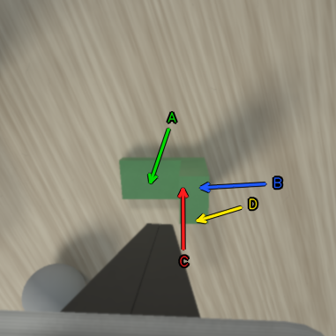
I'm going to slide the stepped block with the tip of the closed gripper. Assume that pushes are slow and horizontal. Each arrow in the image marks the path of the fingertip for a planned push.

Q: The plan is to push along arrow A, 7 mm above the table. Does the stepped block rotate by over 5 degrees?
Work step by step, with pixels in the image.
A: The push goes from (168, 129) to (150, 182).
In the image, it goes mostly down.
The center of mass is at (178, 183). Projected to the push's height, it's at (179, 178).
The push's line passes left of the center of mass.
Pushing down, left of the center of mass, turns it counterclockwise.
Answer: Yes
